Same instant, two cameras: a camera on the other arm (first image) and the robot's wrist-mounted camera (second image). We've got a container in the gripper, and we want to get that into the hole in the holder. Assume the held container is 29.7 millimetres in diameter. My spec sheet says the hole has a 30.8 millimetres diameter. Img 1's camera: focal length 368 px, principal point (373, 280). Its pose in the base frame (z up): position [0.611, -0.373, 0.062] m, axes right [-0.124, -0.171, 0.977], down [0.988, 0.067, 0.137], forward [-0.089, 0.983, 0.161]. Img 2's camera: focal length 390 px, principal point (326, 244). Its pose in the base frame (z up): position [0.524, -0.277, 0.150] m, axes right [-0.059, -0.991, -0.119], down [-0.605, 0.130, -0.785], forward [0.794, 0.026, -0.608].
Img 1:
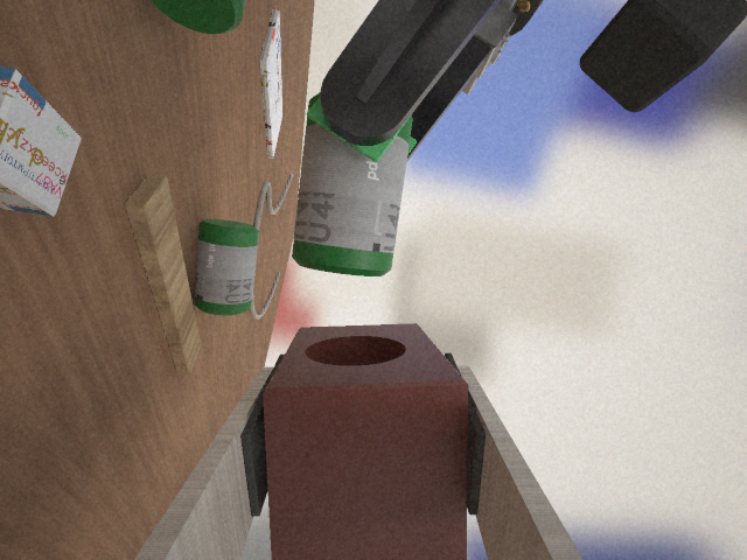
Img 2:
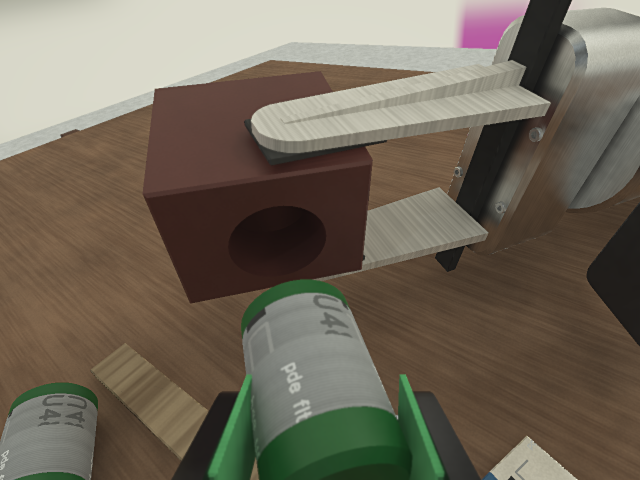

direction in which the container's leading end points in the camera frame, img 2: [-0.26, -0.58, 0.77]
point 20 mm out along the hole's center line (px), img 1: (354, 284)
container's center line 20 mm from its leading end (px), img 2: (311, 376)
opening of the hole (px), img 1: (355, 348)
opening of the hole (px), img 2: (278, 244)
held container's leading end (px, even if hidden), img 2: (294, 315)
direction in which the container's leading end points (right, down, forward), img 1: [-0.13, 0.98, 0.11]
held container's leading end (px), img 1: (341, 269)
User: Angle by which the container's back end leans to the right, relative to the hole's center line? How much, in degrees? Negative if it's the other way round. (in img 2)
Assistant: 1.5
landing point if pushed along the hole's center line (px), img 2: (279, 252)
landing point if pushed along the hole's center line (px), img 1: (343, 349)
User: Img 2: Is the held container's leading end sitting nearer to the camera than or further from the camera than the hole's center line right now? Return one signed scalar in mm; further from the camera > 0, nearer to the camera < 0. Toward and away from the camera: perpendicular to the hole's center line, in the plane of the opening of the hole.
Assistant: 3.7
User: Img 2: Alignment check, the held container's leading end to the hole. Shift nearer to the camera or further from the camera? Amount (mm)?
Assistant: nearer, 3.7 mm
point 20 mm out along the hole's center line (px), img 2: (290, 294)
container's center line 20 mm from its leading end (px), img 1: (349, 202)
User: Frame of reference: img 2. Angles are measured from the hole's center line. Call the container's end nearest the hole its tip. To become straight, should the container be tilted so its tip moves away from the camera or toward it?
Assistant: It should be tilted so its tip moves toward the camera.
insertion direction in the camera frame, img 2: [-0.25, -0.70, 0.67]
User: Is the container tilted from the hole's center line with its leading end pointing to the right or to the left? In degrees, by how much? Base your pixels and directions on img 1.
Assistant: left, 8.7°
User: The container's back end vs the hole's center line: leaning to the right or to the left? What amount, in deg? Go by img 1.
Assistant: right, 8.7°
